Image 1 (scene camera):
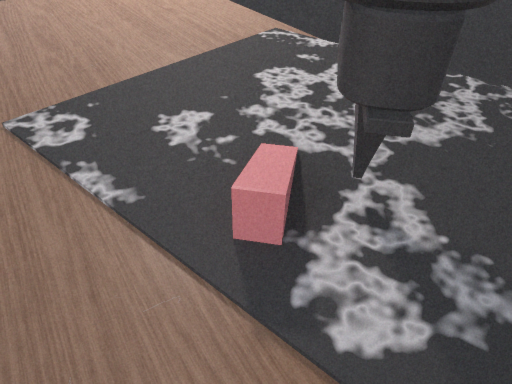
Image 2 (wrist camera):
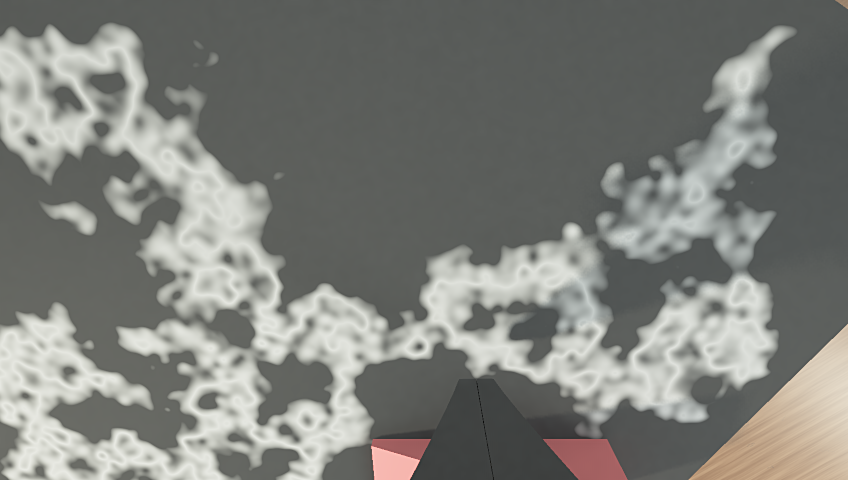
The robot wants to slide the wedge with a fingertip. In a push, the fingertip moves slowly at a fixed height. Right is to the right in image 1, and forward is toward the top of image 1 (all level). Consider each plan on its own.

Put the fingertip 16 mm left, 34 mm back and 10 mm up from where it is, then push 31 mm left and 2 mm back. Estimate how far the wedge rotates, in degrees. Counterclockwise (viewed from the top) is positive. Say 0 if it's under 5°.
-13

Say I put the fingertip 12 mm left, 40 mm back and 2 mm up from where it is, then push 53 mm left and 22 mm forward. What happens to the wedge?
It slides, and turns clockwise by about 35° (seen from above).

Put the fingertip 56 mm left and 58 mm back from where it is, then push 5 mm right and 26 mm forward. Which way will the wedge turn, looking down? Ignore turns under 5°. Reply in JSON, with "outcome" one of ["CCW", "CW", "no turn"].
{"outcome": "no turn"}

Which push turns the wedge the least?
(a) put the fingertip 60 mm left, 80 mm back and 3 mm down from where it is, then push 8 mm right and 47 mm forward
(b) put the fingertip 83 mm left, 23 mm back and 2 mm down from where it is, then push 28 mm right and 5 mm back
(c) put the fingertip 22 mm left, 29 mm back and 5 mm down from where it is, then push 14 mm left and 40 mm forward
(a)

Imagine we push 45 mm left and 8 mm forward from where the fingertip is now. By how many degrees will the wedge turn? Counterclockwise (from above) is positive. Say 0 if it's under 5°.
23

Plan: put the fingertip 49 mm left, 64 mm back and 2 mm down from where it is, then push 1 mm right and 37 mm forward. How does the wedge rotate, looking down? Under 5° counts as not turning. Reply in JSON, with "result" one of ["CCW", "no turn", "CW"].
{"result": "no turn"}
